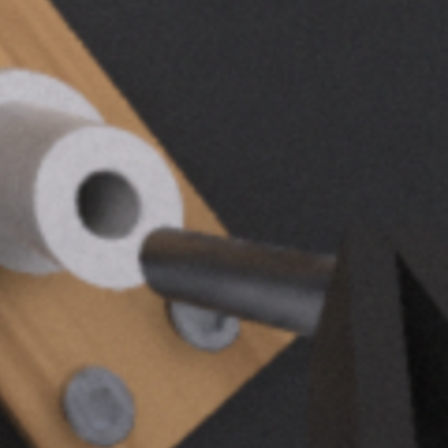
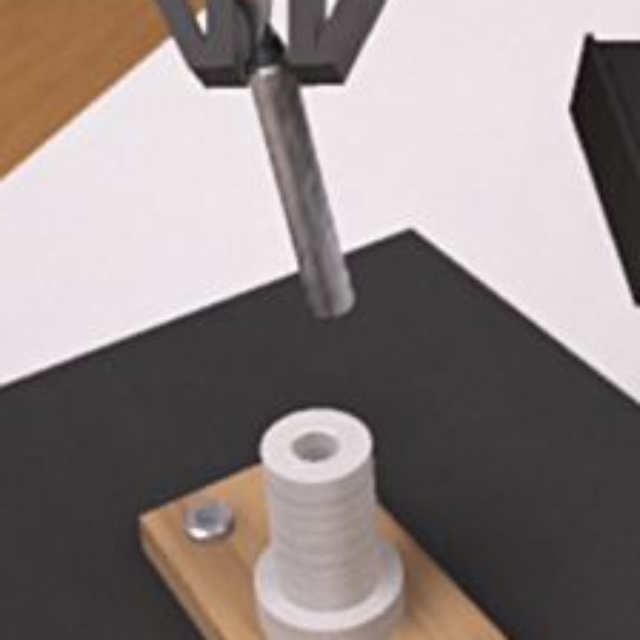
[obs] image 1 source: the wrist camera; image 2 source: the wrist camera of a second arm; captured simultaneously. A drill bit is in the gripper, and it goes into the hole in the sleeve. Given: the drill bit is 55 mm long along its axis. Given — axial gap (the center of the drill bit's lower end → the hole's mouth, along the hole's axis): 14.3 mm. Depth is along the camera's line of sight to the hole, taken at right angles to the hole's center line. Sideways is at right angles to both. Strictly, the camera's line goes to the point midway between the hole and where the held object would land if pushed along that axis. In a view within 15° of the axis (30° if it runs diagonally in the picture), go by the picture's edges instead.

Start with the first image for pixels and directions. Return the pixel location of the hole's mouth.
(108, 206)
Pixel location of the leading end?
(167, 262)
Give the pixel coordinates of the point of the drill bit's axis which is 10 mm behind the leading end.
(270, 285)
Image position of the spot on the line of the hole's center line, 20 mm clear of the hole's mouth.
(254, 271)
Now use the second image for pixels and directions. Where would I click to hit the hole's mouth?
(315, 444)
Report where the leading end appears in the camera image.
(331, 306)
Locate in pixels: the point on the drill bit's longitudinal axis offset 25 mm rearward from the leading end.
(267, 56)
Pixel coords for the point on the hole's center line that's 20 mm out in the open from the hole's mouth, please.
(297, 253)
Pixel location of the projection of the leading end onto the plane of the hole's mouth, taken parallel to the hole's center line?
(343, 440)
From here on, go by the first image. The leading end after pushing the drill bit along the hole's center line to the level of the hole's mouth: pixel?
(73, 217)
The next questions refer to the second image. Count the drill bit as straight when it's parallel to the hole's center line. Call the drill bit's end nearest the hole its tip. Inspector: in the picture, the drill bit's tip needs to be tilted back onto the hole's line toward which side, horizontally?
Left
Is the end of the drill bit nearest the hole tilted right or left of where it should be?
right
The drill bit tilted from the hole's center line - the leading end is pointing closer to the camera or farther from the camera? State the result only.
Farther
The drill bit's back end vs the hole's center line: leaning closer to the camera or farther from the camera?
Closer
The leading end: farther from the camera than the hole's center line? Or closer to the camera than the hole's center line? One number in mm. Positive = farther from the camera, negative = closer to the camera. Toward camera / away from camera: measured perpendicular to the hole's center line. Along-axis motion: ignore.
0.3
